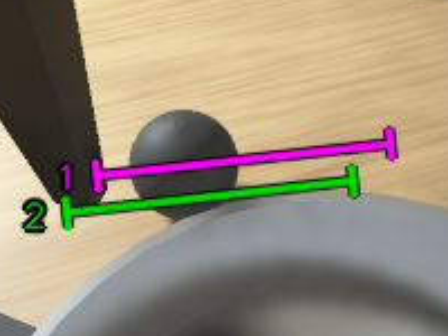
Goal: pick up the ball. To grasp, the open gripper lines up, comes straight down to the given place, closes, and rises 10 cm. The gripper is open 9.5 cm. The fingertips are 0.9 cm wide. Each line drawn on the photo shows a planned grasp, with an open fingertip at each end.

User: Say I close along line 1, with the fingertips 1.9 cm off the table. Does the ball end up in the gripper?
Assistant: Yes
